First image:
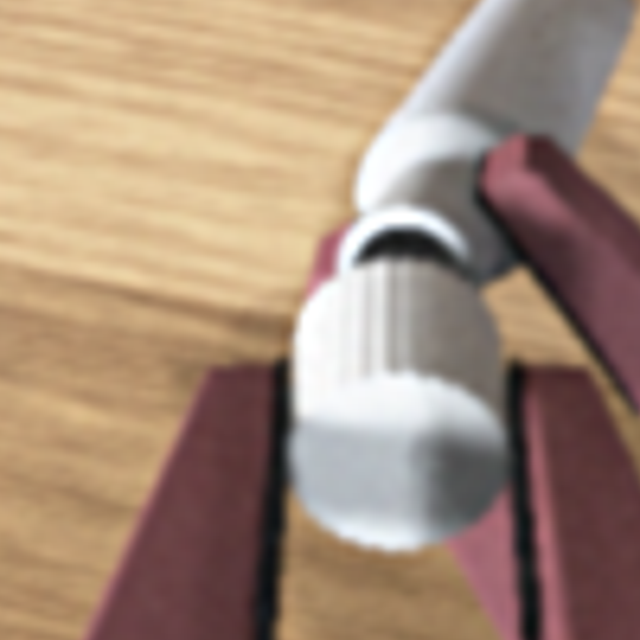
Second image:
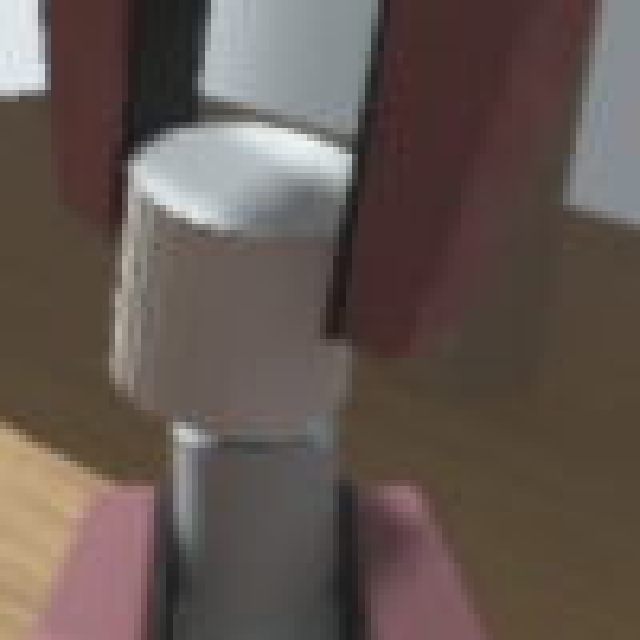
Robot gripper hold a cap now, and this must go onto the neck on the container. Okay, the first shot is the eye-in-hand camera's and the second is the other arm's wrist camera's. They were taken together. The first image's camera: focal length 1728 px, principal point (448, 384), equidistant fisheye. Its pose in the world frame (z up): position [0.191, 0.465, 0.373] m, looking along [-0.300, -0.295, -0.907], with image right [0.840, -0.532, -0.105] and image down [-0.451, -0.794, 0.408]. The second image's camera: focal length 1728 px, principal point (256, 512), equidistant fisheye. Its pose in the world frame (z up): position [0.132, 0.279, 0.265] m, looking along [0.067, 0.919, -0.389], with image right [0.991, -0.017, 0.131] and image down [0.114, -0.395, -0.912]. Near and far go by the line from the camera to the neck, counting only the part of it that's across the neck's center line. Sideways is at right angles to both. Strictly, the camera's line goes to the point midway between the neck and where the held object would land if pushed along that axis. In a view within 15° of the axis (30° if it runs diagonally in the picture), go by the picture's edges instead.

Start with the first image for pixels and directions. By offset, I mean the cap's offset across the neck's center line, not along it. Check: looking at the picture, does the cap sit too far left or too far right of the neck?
Too far right
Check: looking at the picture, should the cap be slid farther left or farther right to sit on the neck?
Farther left
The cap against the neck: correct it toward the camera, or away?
toward the camera
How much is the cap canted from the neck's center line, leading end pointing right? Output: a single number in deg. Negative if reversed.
-16
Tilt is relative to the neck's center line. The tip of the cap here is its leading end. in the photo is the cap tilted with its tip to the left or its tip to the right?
left
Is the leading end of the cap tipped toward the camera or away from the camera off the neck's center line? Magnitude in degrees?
1° toward
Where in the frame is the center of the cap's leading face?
(399, 345)
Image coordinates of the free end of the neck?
(408, 276)
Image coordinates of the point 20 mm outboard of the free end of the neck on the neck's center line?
(355, 367)
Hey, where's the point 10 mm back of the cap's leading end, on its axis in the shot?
(399, 406)
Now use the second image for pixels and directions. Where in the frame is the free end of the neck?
(255, 419)
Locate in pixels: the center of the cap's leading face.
(230, 372)
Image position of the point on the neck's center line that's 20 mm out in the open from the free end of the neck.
(254, 201)
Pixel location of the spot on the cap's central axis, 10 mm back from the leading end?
(244, 271)
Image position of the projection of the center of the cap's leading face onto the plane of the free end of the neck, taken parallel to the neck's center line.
(230, 436)
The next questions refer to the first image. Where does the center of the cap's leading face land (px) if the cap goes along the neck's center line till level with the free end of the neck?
(413, 319)
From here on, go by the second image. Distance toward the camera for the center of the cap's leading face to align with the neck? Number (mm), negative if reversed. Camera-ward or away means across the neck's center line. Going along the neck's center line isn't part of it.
-4
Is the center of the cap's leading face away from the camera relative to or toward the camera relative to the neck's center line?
Toward
